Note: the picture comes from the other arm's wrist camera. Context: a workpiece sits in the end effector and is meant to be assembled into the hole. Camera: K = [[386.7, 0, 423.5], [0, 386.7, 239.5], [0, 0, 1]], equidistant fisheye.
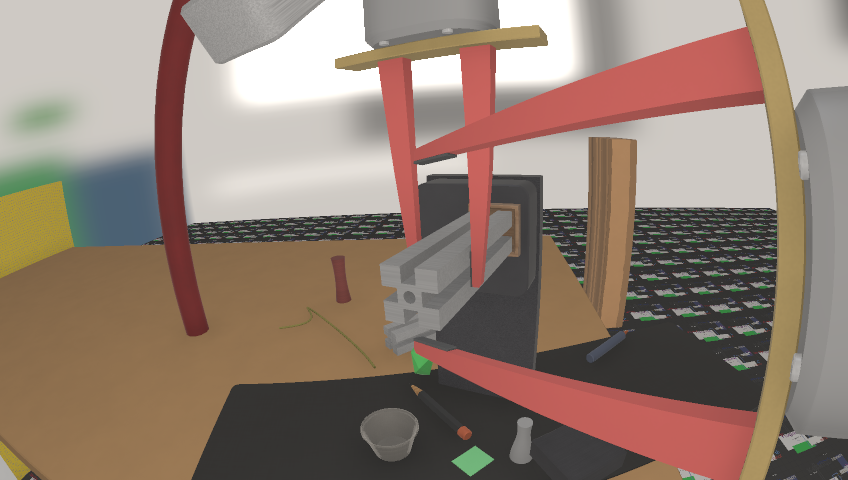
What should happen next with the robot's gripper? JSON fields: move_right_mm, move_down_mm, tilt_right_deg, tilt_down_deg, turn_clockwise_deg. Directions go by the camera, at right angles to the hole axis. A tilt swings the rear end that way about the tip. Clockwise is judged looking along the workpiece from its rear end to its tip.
{"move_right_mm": 0.1, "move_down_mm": 0.3, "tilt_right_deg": 0, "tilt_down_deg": 0, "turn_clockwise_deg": 0}
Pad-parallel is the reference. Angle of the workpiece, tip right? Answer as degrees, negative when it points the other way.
0
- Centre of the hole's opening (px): (493, 230)
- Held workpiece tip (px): (492, 230)
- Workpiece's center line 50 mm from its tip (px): (468, 249)
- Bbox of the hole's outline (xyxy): [472, 208, 513, 252]
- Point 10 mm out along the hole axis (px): (488, 233)
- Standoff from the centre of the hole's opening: 0.2 mm
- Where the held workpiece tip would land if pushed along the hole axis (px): (492, 230)
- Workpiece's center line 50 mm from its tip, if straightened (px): (468, 249)
